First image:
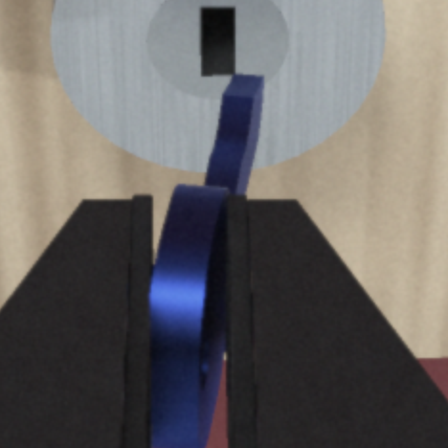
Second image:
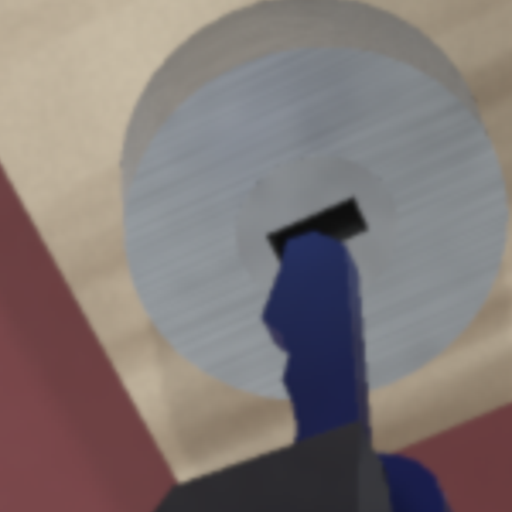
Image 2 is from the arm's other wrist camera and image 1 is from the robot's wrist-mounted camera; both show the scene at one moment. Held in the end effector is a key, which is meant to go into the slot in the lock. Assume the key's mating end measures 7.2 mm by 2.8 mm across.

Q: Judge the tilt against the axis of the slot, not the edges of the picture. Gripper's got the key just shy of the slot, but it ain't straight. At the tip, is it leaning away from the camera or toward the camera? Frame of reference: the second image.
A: Toward
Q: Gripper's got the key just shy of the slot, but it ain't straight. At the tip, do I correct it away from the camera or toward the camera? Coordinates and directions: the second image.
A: Away
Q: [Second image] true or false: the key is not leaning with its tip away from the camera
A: true
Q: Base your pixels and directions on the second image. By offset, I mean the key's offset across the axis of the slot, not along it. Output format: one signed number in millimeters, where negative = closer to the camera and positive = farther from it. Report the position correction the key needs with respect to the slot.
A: 2.5
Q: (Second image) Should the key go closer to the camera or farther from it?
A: Farther
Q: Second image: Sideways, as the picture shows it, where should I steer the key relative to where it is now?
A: Further right
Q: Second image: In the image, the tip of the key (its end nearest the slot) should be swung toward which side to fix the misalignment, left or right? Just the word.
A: left
